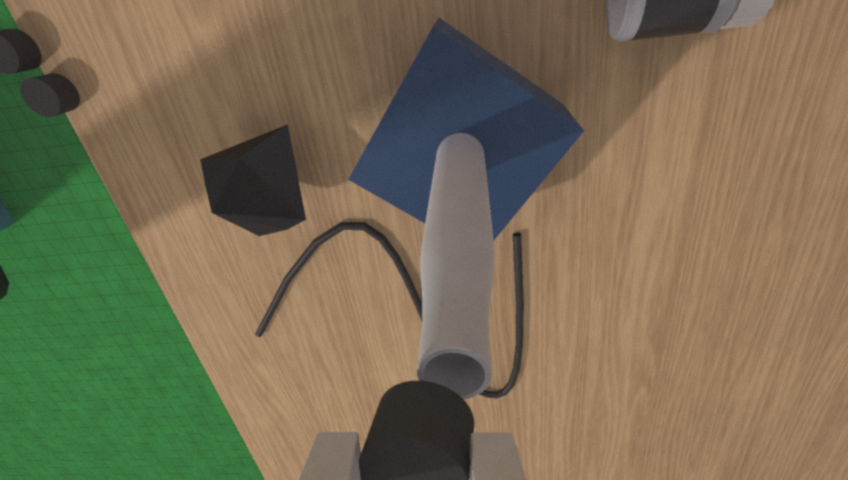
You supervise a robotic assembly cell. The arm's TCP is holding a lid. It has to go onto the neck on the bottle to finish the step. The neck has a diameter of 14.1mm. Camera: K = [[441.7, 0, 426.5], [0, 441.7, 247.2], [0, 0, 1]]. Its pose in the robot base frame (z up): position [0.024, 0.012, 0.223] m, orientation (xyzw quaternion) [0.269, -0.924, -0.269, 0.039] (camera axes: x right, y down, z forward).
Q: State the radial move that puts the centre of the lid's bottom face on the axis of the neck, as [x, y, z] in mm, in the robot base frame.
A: [0.2, -10.2, 0.0]

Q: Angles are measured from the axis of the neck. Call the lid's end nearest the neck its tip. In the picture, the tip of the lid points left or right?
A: right

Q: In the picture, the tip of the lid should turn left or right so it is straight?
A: left

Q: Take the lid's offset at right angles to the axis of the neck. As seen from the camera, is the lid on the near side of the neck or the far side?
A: far

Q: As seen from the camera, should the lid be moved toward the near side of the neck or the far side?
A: near

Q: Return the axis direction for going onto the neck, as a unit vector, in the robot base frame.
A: [0.00, 0.00, -1.00]

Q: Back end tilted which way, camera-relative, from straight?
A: Toward the camera.

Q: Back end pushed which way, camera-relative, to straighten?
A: Away from the camera.

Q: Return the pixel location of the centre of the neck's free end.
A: (454, 375)

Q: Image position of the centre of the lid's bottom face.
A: (425, 417)

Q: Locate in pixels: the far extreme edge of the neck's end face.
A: (452, 400)

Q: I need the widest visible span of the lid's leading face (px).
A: 98

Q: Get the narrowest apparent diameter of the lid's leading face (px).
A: 69

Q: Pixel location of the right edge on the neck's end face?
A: (491, 378)

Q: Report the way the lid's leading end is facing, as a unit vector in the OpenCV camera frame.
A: [0.17, -0.43, 0.89]

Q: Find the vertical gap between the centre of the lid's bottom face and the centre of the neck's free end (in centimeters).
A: 0.28

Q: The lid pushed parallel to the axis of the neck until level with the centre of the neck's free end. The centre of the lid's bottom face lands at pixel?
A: (426, 405)
